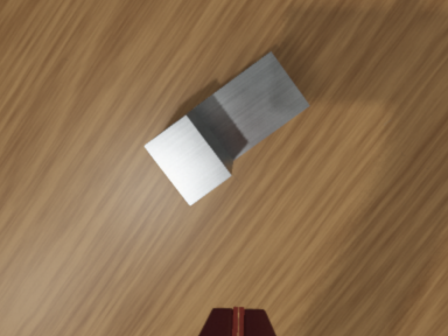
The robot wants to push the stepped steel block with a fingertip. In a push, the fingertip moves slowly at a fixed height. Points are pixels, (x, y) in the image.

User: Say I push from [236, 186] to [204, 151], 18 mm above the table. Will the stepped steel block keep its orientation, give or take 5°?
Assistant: No
